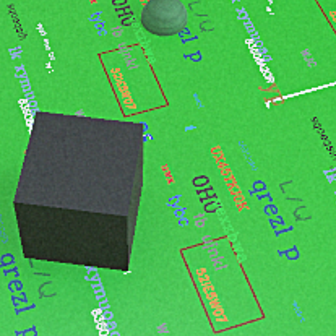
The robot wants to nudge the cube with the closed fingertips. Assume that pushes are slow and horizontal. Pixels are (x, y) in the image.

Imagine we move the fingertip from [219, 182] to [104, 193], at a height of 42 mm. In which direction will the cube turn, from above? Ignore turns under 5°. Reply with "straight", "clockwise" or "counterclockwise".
clockwise

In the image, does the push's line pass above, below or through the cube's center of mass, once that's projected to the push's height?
Below it

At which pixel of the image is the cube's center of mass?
[82, 192]

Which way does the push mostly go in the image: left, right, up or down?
left
